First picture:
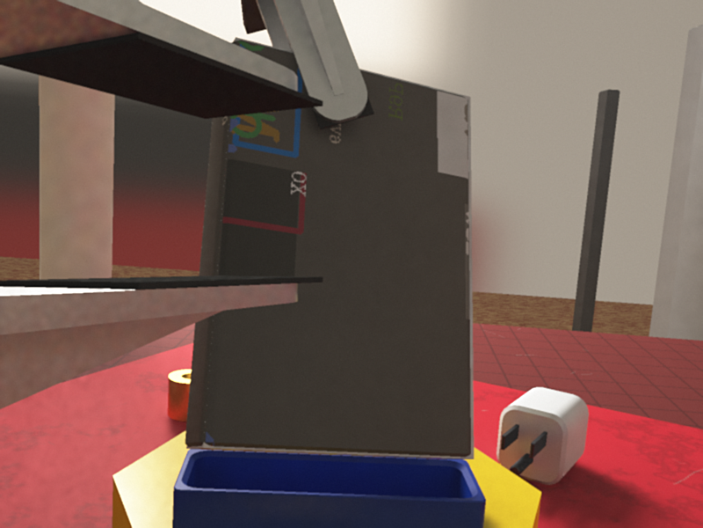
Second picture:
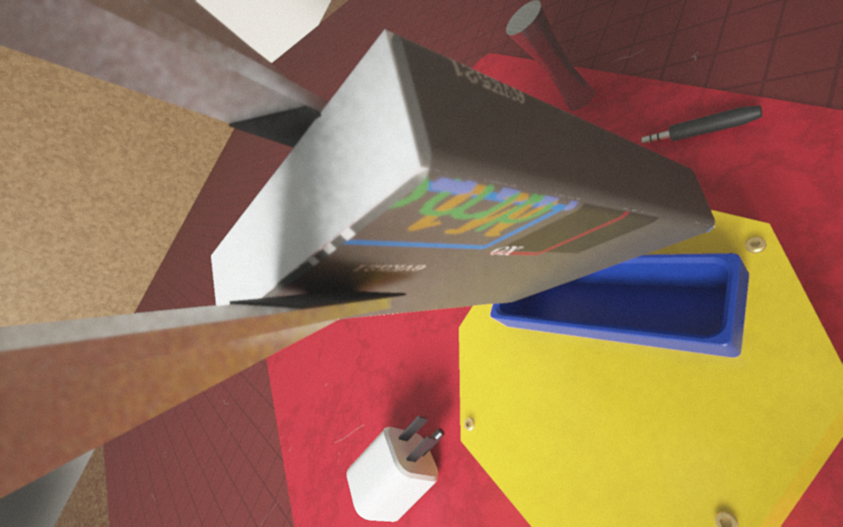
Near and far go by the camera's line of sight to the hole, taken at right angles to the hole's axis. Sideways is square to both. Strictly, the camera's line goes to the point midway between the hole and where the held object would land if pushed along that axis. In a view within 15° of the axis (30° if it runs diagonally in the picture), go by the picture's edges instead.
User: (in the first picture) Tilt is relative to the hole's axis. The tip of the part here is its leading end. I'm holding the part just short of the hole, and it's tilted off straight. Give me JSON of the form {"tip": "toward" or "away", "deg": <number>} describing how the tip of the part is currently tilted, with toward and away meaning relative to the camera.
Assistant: {"tip": "toward", "deg": 24}

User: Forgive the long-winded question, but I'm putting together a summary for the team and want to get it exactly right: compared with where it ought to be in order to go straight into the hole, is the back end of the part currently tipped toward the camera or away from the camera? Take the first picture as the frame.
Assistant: Away

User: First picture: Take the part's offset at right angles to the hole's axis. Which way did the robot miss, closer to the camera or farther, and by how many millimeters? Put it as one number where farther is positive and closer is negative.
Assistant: -13.9 mm

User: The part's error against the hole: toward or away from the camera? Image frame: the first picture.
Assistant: Toward

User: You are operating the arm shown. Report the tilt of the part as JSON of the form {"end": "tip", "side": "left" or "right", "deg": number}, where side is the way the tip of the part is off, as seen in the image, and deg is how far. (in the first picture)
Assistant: {"end": "tip", "side": "right", "deg": 2}
